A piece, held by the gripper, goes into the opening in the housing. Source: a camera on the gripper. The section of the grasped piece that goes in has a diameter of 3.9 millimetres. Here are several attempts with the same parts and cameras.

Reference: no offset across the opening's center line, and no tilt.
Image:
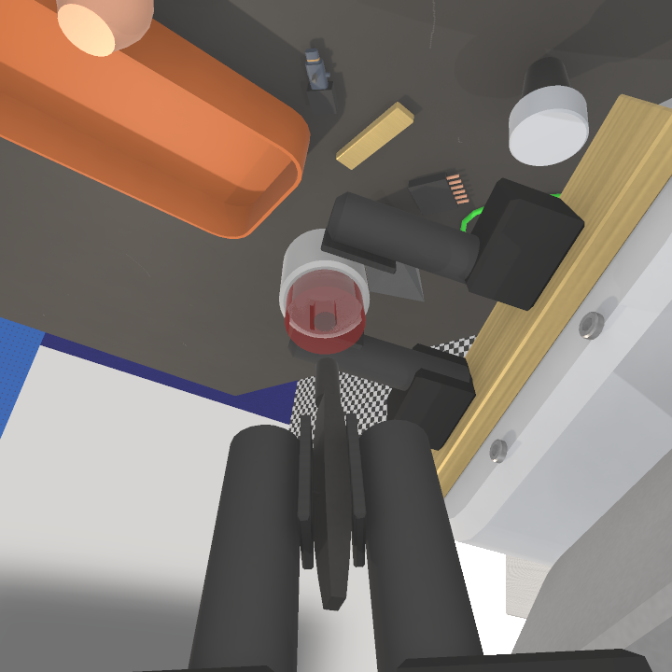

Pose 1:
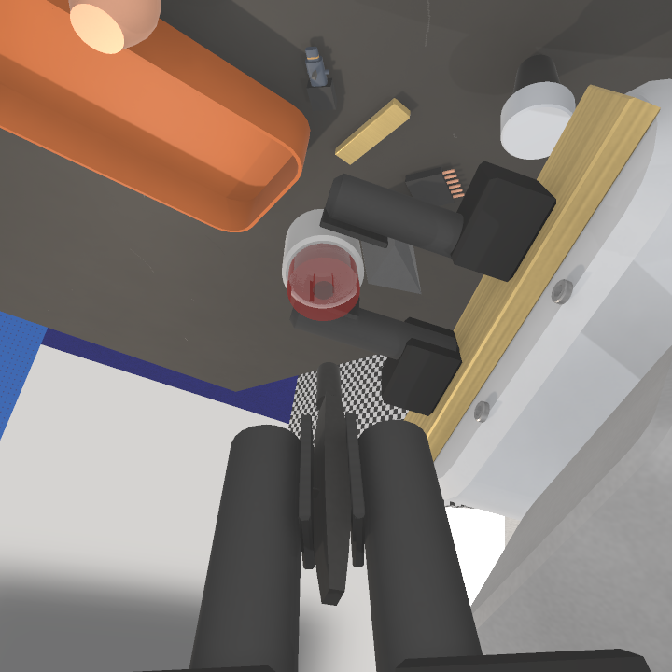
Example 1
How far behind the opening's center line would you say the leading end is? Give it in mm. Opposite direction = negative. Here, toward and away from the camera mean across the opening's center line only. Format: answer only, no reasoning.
1.0

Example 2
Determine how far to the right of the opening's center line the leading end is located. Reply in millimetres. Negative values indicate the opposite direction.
0.4
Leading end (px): (328, 371)

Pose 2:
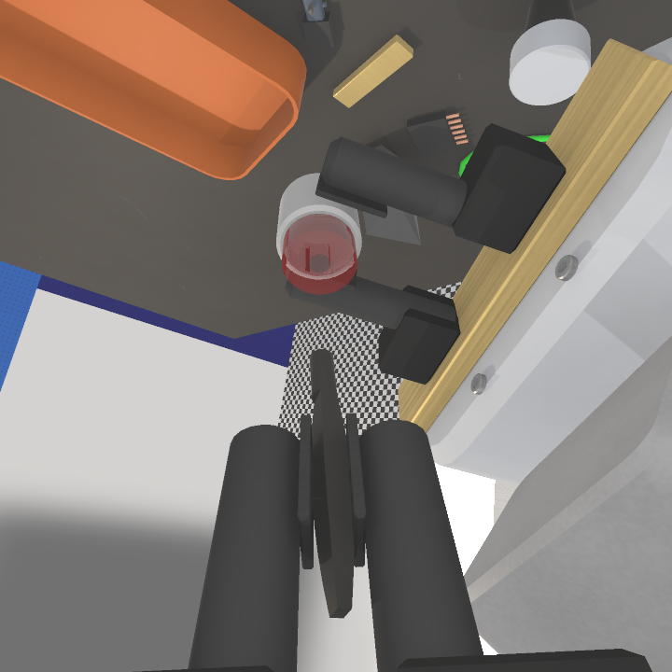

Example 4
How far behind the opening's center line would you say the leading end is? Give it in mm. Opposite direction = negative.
1.3

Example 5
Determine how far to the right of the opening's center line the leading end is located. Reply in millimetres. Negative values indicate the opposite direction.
0.0
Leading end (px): (321, 357)
